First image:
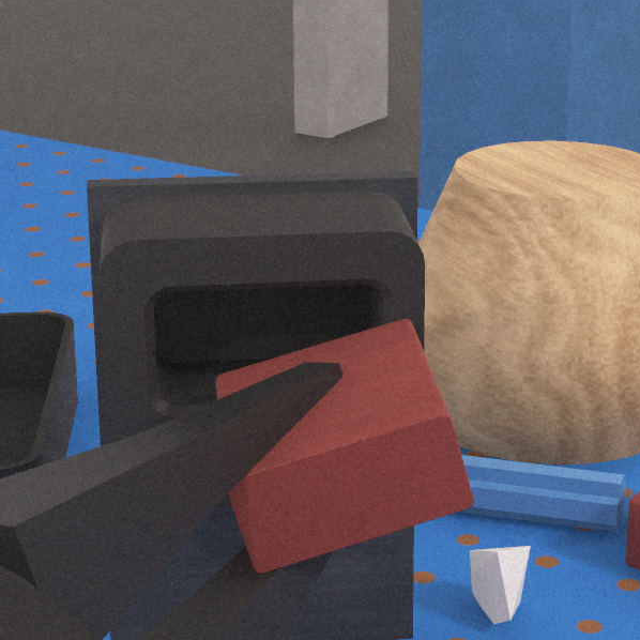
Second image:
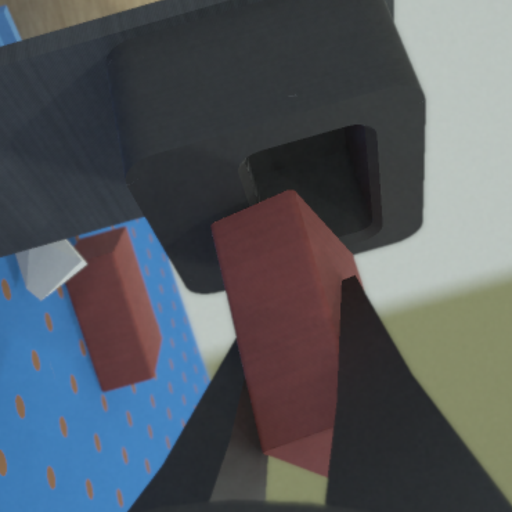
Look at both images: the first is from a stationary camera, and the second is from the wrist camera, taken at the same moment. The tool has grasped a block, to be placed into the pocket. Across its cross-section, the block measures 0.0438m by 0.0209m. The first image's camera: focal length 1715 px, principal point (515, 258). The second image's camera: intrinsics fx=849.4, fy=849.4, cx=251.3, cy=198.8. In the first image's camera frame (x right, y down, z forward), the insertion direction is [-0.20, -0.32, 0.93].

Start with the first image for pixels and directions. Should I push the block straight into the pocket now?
Not yet. Roll the block 15.3 degrees clockwise, as seen from its back end. Shift the block 9.4 mm left and 11.1 mm towards the camera. Then push it straight in.
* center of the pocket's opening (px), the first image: (271, 348)
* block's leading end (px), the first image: (325, 388)
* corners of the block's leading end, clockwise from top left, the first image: (213, 375), (410, 316), (434, 400), (241, 460)
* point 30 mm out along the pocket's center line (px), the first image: (282, 403)
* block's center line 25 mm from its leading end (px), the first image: (337, 436)
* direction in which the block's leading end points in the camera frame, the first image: [-0.20, -0.32, 0.93]
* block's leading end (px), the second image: (287, 241)
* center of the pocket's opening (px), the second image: (316, 201)
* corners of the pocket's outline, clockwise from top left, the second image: (244, 160), (366, 126), (375, 234), (276, 261)
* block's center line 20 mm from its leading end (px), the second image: (308, 317)
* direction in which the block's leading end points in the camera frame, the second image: [-0.22, -0.83, 0.51]
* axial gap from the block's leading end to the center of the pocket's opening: 2.1 mm
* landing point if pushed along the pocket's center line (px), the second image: (284, 234)
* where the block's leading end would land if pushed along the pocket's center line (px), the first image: (324, 384)
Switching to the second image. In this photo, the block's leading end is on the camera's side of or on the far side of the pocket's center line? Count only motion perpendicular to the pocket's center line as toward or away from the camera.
far side
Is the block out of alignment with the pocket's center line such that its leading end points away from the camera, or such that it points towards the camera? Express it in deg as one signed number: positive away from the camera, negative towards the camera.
0.0
